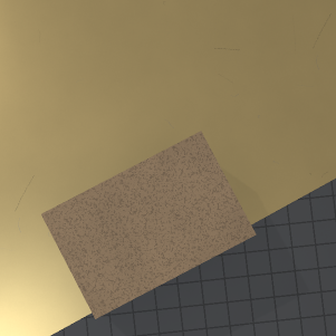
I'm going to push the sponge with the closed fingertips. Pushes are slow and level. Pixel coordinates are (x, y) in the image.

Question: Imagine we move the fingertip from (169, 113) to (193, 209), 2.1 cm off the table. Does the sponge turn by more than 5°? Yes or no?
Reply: Yes
